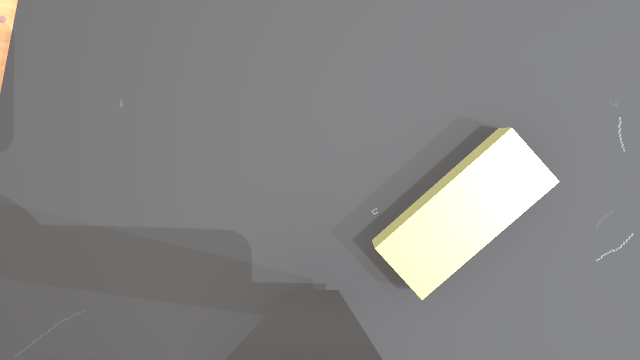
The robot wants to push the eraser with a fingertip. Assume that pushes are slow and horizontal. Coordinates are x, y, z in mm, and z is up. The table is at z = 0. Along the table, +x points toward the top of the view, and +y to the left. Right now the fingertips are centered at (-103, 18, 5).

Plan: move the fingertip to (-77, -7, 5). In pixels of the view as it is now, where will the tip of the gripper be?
(397, 220)

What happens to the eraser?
It slides, and turns clockwise by about 15° (seen from above).
